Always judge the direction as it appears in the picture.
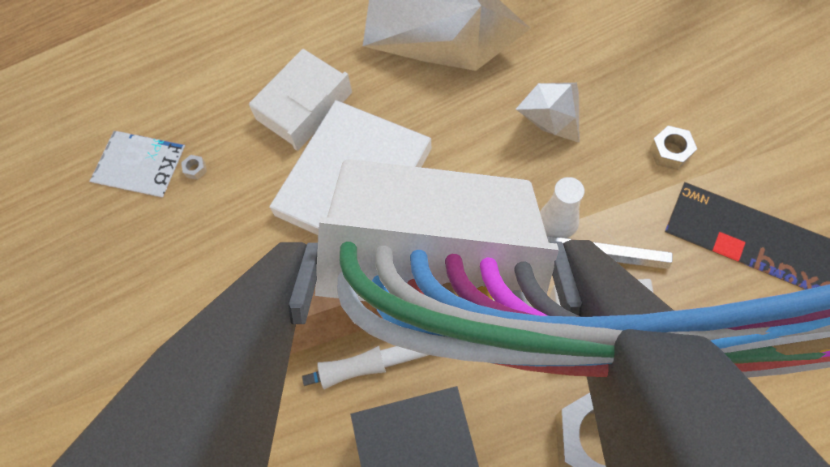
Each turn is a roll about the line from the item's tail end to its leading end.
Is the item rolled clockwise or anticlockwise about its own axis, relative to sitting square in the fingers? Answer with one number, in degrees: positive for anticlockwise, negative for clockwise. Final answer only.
-8
